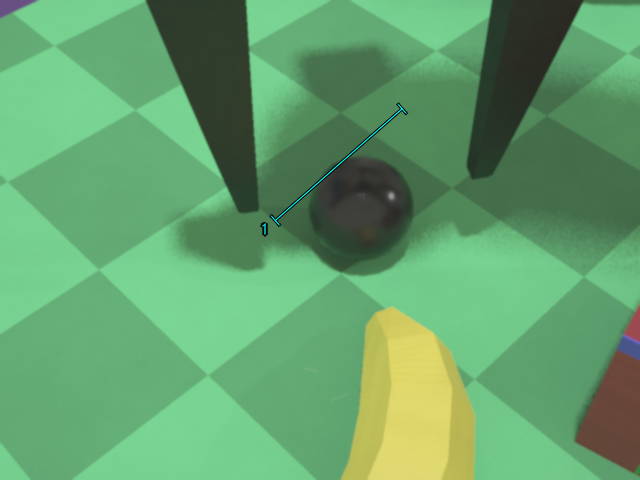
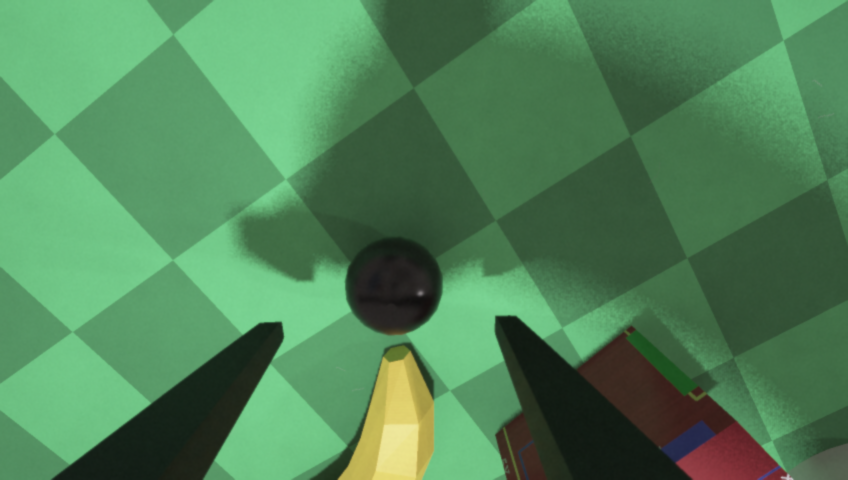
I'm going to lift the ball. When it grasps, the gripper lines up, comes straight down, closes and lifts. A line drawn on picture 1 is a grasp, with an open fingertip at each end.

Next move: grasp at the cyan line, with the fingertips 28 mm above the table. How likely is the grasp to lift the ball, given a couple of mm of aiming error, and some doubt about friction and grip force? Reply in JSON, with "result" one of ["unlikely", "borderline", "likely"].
{"result": "unlikely"}

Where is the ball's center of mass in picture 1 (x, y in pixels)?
(361, 207)
